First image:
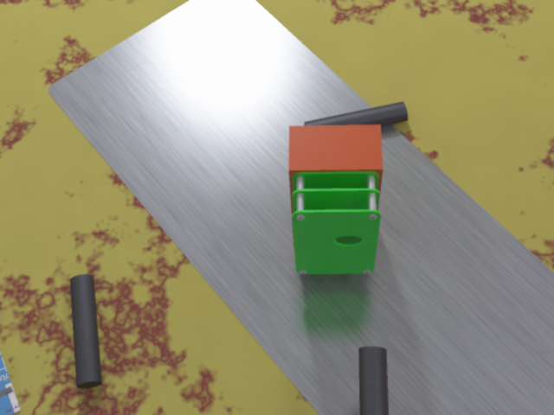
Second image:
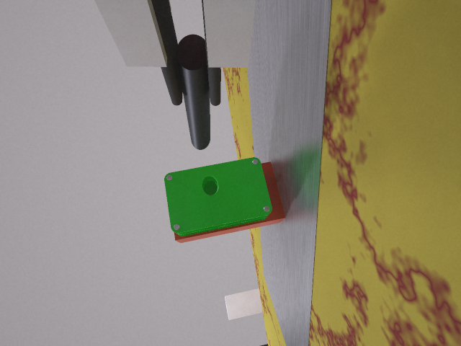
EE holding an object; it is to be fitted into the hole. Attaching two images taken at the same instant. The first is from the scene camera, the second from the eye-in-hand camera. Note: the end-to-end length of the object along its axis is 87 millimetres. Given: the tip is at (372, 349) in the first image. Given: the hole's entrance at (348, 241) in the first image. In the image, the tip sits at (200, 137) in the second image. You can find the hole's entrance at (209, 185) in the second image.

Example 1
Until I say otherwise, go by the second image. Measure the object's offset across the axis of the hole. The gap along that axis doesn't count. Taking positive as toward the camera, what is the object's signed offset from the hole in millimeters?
-13 mm

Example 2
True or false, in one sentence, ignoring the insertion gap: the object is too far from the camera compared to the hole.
True, it is too far from the camera.

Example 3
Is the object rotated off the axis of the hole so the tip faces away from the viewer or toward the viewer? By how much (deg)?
Away, 1°

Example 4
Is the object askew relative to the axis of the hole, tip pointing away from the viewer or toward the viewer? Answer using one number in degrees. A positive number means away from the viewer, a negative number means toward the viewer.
+1

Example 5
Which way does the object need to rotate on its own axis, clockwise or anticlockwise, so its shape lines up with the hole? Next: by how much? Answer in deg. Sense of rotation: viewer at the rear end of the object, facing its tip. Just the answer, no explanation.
Anticlockwise, 11°

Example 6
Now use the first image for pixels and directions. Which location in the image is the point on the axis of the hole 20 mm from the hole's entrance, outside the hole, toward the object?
(349, 267)

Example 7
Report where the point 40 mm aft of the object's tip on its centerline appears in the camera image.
(374, 410)

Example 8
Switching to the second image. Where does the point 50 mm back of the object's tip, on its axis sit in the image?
(197, 99)

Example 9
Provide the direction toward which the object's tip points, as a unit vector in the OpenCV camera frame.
[-0.06, 0.30, 0.95]

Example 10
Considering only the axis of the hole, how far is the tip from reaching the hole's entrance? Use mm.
80 mm

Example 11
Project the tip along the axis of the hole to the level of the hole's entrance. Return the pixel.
(207, 172)

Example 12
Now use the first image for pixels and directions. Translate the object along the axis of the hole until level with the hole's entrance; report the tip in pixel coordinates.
(367, 240)
